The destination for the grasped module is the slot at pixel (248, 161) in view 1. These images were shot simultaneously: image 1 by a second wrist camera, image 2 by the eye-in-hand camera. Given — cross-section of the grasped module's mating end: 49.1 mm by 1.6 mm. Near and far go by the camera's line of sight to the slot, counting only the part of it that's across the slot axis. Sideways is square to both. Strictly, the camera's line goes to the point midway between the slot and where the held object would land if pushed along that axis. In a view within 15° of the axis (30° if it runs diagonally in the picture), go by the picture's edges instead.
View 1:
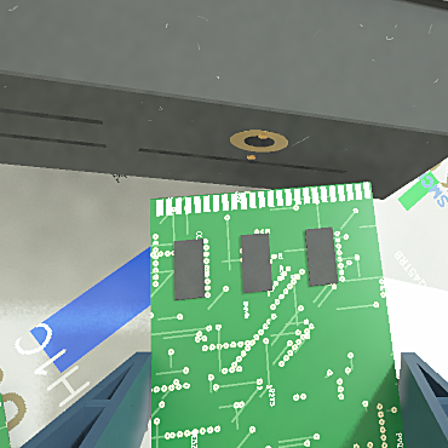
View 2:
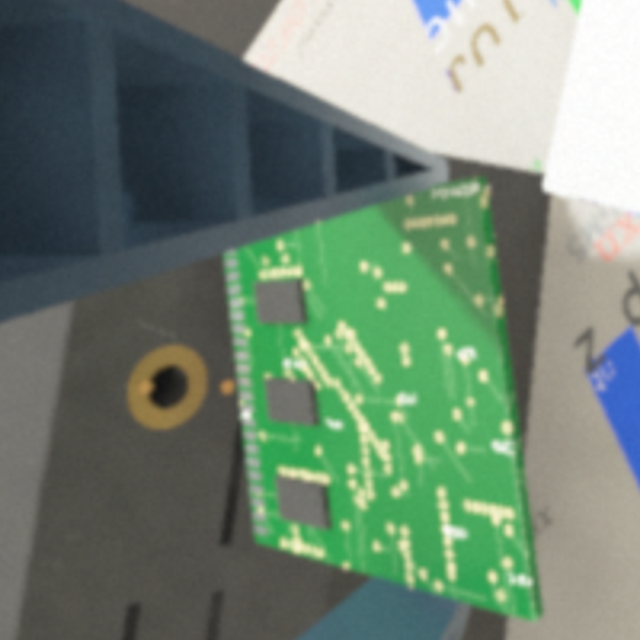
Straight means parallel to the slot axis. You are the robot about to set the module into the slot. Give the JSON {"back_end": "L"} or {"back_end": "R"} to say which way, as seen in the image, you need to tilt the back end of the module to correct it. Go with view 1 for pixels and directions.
{"back_end": "L"}
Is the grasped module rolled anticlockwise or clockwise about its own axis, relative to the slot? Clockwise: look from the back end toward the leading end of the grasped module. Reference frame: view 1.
anticlockwise
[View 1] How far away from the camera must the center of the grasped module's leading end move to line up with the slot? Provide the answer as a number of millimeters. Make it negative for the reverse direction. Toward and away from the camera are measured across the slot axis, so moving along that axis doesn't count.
+5.7
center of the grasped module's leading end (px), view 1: (263, 190)
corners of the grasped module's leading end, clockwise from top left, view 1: (152, 198), (368, 181), (367, 183), (154, 200)
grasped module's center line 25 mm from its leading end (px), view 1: (271, 304)
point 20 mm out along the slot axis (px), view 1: (243, 244)
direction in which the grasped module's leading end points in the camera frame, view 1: [-0.11, -0.94, 0.31]
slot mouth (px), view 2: (248, 386)
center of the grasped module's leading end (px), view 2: (241, 376)
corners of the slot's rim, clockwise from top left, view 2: (264, 234), (276, 235), (231, 544), (219, 546)
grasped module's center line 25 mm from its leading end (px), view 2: (331, 382)
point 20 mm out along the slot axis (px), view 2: (313, 407)
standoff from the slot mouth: 8.8 mm
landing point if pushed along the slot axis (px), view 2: (215, 368)
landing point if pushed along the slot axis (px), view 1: (265, 154)
